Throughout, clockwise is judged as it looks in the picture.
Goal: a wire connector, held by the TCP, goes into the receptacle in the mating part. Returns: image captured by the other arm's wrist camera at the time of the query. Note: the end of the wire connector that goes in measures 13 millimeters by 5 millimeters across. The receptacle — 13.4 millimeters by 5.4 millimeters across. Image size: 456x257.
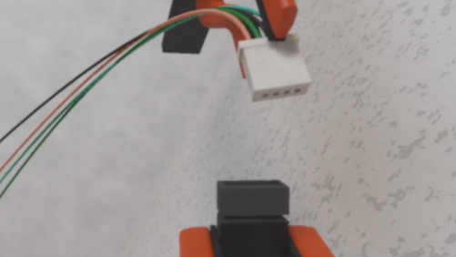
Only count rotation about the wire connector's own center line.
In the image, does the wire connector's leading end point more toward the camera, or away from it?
toward
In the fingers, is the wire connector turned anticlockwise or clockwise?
anticlockwise
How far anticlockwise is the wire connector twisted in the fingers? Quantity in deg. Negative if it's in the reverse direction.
16
